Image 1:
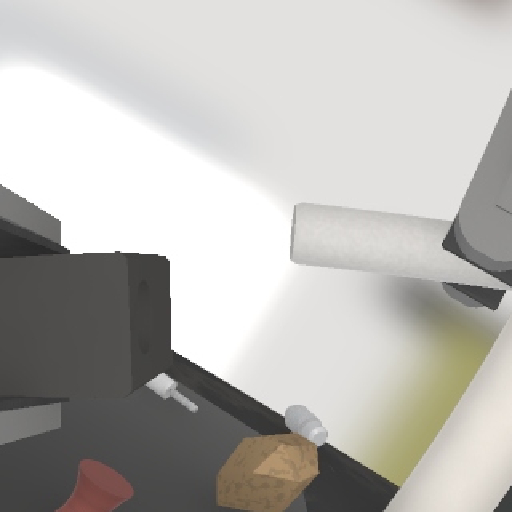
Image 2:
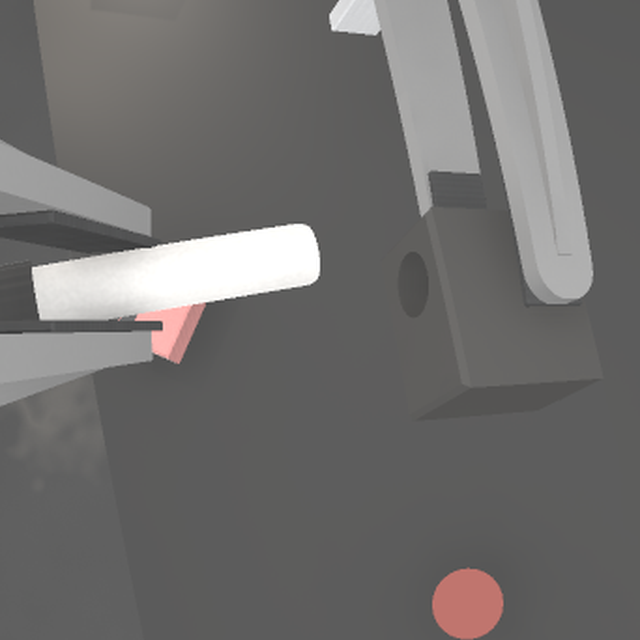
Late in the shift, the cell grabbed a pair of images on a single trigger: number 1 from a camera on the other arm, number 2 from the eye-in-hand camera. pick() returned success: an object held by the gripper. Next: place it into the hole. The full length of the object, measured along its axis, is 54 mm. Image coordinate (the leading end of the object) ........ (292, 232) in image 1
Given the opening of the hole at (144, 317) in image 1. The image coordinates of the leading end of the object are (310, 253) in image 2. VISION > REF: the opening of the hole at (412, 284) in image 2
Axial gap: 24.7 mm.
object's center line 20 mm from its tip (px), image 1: (414, 246)
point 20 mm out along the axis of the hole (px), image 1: (265, 315)
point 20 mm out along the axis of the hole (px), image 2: (311, 285)
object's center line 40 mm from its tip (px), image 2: (58, 295)
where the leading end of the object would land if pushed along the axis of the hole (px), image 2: (444, 253)
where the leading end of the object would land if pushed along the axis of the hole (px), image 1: (141, 237)

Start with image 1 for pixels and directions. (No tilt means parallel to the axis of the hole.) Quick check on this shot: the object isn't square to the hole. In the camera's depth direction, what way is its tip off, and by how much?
Toward the camera, 6°

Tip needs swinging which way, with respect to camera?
Away from the camera.

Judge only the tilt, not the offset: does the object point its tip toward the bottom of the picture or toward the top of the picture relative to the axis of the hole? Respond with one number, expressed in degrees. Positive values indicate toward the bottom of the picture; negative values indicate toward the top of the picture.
-7

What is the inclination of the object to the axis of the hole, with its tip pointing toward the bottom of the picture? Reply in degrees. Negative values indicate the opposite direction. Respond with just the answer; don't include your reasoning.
-7

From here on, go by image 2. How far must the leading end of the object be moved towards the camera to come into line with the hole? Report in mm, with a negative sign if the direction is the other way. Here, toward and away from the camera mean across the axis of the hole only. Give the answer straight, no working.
-11.9
